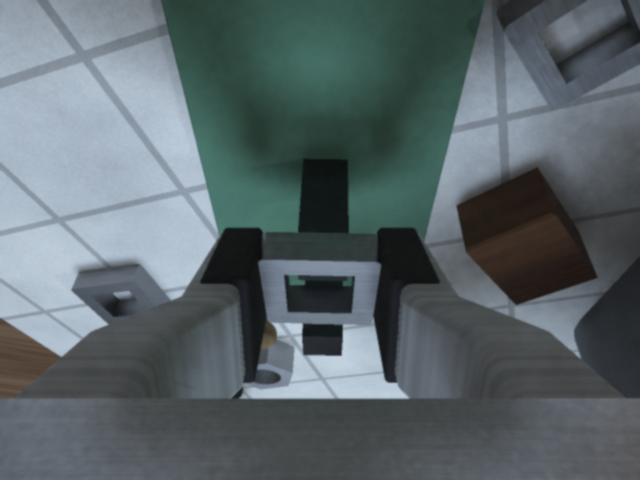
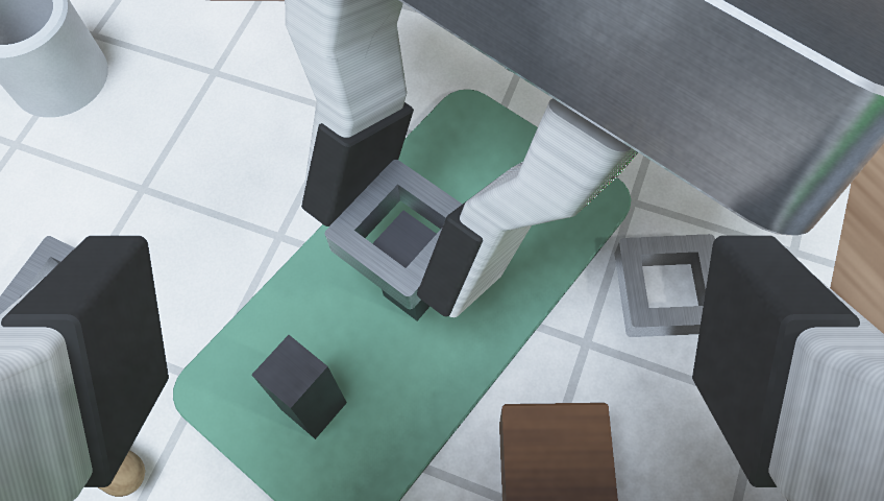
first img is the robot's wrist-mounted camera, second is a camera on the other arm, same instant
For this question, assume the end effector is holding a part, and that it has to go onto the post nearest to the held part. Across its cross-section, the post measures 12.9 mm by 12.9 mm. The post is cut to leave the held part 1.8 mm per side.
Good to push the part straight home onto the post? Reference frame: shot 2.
Yes. It's lined up and straight, so push it straight on.
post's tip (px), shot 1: (322, 266)
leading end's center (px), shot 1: (320, 267)
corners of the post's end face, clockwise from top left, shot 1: (296, 249), (349, 250), (347, 281), (298, 280)
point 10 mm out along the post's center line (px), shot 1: (321, 299)
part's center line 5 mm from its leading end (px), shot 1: (319, 283)
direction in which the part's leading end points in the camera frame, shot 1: [0.03, -0.77, 0.64]
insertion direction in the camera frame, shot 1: [0.03, -0.77, 0.64]
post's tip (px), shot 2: (406, 241)
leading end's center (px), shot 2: (404, 240)
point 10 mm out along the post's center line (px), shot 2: (403, 223)
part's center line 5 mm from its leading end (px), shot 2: (402, 231)
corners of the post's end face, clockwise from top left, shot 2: (403, 209), (442, 237), (409, 274), (370, 245)
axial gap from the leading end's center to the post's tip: 0.2 mm
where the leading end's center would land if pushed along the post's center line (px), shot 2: (404, 240)
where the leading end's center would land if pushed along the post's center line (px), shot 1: (320, 266)
